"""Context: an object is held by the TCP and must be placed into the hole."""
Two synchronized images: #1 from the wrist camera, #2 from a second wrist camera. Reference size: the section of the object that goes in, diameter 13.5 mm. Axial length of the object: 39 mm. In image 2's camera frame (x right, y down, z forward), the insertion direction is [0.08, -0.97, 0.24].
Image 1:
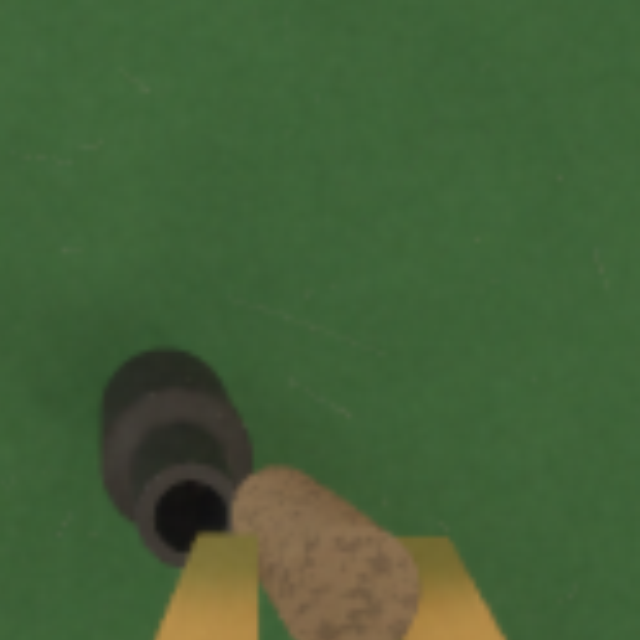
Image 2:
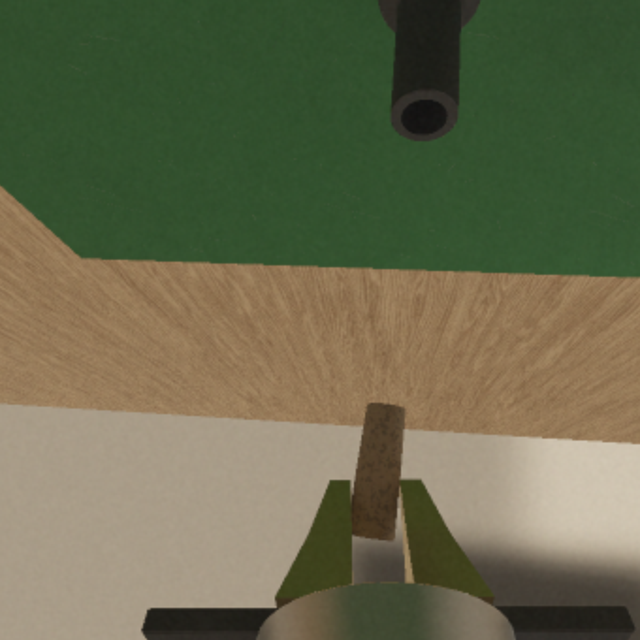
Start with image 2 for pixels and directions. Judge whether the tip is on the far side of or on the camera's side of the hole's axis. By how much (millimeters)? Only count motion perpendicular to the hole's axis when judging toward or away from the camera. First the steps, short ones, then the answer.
Image 2: tip at (386, 407), hole at (424, 117)
Image 1: tip at (278, 513), hole at (190, 516)
Let g be the gap along the axis, d the offset away from image 2's camera, and s the offset to the right in image 2
s ≈ -7.0 mm
In image 2 it looks 78.8 mm out along the axis: 0.73 g + 0.68 d + 0.02 s = 78.8
In image 1 it looks 2.3 mm out along the axis: 0.26 g - 0.95 d - 0.17 s = 2.3
Solving: g = 87.0 mm, d = 22.7 mm
Final answer: far side, 22.7 mm
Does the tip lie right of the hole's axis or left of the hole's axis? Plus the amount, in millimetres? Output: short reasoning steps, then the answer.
Tip at (386, 407), hole at (424, 117)
Gap along the axis ≈ 86.7 mm
Pushed straight in, it lands at (400, 167)
Its miss has a component of 21.3 px left
Scale that way ≈ 3.06 px/mm
Offset = 21.3 / 3.06 = 7.0 mm
Final answer: left, 7.0 mm
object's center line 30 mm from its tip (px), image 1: (330, 571)
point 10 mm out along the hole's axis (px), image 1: (194, 530)
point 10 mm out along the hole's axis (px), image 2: (422, 145)
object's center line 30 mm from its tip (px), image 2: (374, 505)
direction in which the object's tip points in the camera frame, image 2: [0.14, -0.97, 0.19]
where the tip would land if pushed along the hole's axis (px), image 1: (221, 398)
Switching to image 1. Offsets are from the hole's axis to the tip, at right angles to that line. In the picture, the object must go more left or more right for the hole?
More left
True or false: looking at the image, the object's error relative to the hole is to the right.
True
